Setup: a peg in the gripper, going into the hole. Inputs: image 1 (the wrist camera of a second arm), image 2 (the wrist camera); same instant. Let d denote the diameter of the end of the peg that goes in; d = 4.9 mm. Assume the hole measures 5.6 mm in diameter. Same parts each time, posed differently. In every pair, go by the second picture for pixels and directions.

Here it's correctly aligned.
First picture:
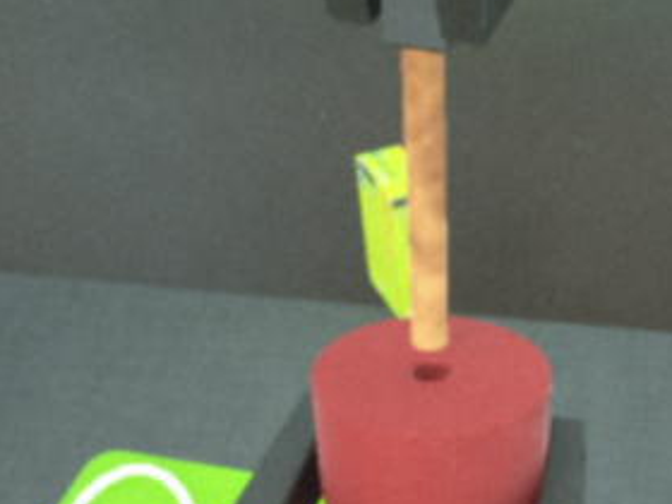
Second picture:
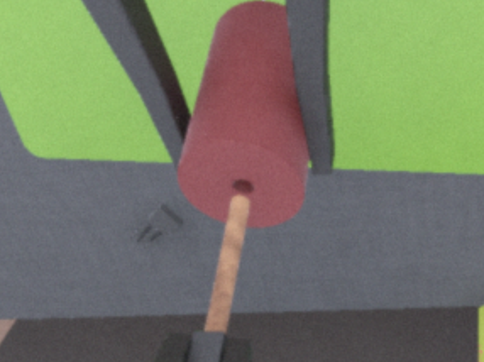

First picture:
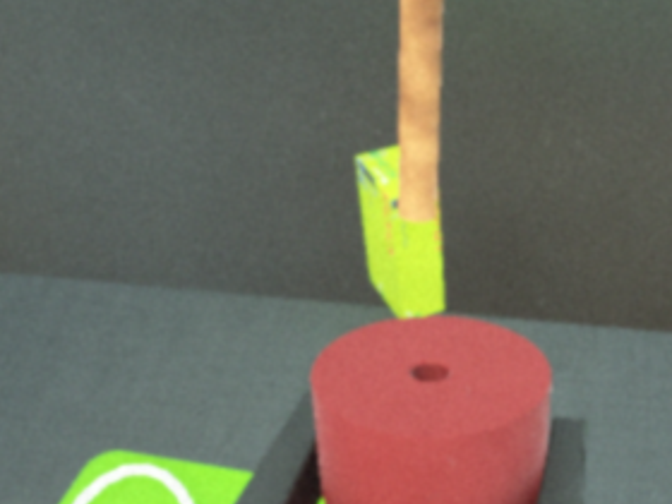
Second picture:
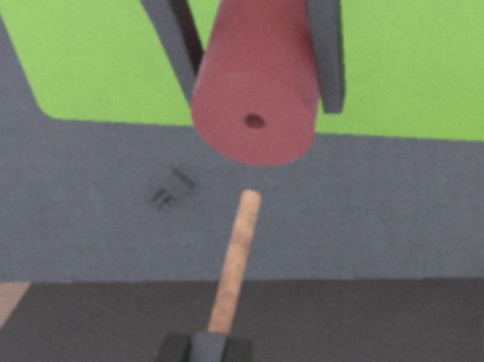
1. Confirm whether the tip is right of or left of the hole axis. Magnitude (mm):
Right, 3.3 mm
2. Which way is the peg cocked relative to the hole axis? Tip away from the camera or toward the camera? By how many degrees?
Toward, 2 degrees

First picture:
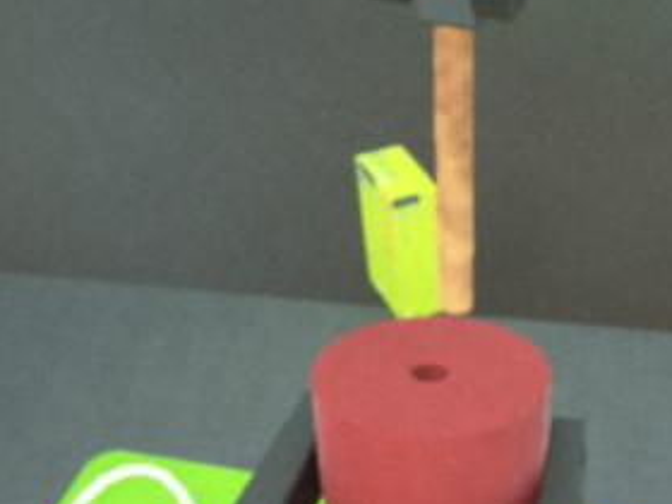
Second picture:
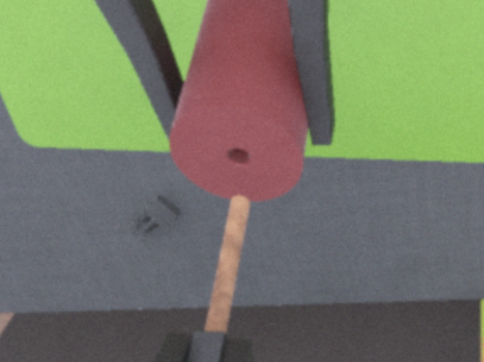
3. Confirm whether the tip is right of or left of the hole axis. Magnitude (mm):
Right, 2.7 mm
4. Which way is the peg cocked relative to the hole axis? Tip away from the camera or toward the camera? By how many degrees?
0 degrees
